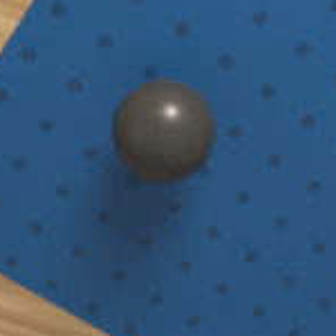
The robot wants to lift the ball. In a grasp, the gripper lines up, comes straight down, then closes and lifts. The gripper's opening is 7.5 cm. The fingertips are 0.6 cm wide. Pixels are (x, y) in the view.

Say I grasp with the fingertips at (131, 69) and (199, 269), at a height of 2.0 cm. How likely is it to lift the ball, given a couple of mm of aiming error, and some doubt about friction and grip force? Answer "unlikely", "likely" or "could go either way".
could go either way
